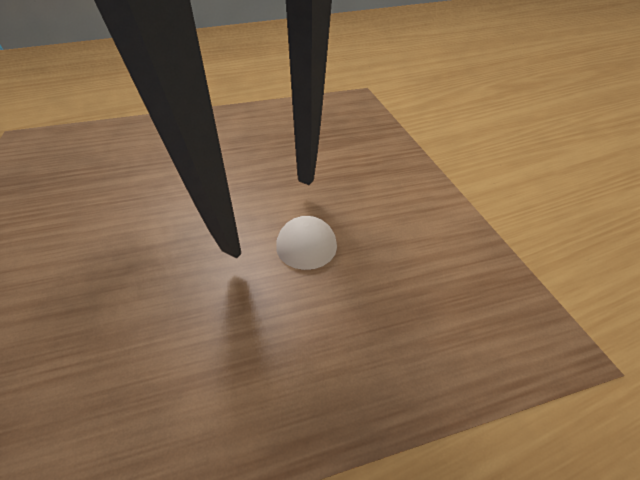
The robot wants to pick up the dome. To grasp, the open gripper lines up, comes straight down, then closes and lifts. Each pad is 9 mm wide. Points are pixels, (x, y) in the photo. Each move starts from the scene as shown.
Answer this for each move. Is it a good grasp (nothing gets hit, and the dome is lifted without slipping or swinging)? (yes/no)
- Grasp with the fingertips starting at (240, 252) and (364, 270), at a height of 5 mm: no
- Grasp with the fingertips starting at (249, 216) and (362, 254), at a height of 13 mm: no
